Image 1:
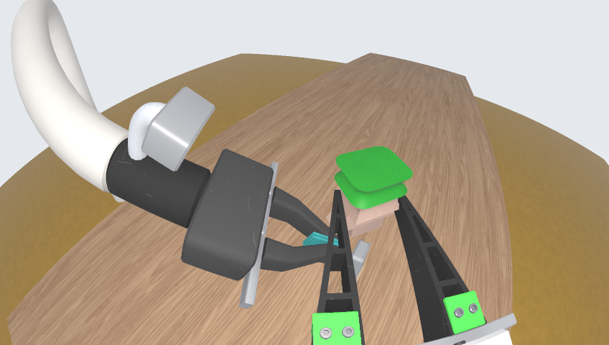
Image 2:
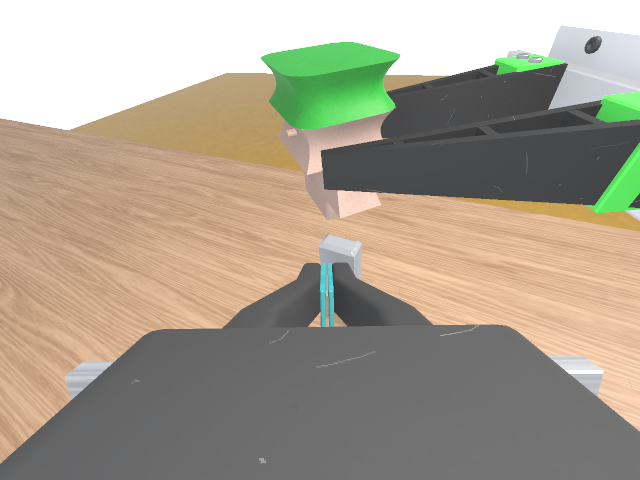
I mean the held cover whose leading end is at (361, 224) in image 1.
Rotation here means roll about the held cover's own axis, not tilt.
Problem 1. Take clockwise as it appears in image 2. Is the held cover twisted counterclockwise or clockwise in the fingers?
counterclockwise

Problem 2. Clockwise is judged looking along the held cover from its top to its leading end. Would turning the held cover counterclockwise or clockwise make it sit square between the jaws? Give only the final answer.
clockwise

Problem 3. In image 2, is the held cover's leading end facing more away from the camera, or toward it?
away
